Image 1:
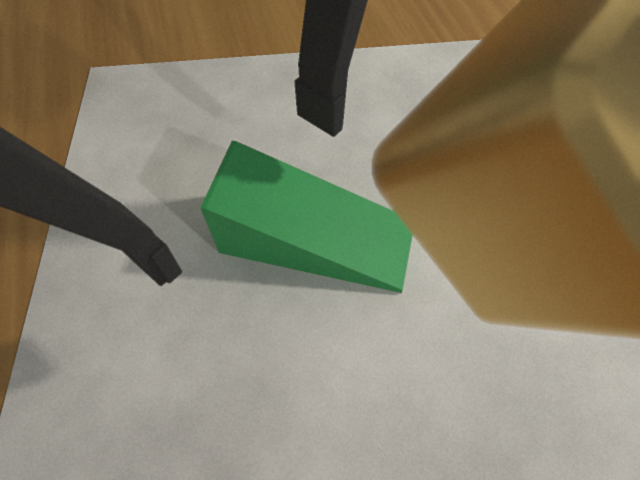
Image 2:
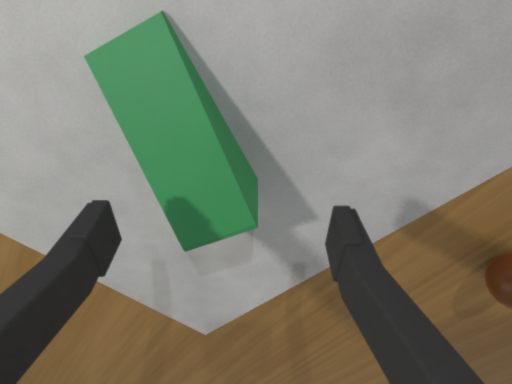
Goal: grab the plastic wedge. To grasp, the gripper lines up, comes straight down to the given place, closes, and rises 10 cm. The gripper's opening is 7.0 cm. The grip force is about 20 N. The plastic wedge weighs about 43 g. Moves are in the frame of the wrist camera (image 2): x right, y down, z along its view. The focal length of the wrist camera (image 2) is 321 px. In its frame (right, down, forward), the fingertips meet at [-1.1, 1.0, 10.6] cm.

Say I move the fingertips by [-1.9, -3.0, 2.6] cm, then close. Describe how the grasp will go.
It's held firmly, and lifts cleanly.

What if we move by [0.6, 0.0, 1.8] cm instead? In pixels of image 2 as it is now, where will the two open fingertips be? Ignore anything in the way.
[151, 216] and [332, 220]

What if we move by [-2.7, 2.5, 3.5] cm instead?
[89, 270] and [248, 273]

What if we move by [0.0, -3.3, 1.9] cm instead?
[137, 132] and [317, 136]

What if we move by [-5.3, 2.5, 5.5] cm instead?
[59, 261] and [199, 264]

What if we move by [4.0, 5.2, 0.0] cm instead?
[238, 377] and [450, 381]

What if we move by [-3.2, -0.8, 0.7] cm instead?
[34, 196] and [232, 200]

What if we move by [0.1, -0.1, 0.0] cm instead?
[119, 217] and [331, 221]
